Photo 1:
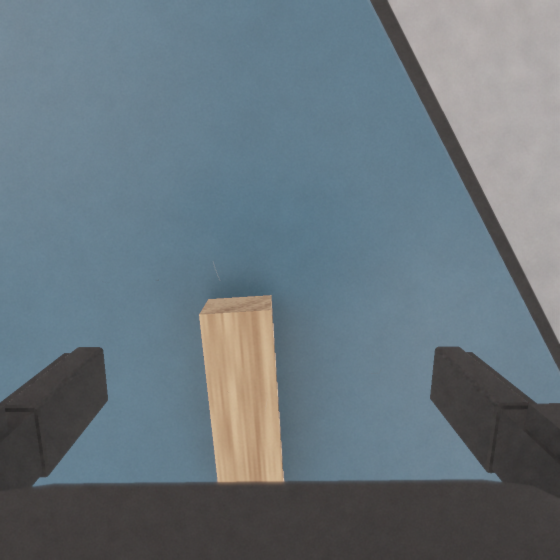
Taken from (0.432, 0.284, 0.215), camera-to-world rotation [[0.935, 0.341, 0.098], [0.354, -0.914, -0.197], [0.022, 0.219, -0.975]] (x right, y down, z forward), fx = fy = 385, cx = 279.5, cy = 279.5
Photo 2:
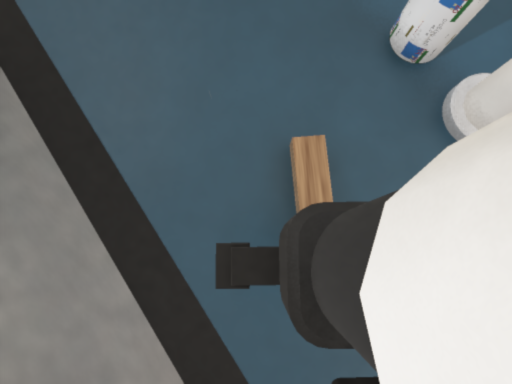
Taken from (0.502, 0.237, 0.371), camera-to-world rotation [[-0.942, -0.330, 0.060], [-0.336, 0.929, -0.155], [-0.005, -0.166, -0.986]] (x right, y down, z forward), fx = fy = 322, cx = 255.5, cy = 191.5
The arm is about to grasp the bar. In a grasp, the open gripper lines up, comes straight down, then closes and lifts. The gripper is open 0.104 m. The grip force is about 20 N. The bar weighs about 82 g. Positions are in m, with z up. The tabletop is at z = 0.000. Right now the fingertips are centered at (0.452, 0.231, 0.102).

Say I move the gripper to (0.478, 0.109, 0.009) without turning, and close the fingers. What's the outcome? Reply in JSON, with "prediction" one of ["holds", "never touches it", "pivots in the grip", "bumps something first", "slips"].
{"prediction": "holds"}

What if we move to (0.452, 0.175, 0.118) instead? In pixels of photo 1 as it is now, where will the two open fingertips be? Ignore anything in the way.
(34, 559) and (375, 554)

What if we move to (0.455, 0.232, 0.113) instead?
(102, 395) and (460, 394)
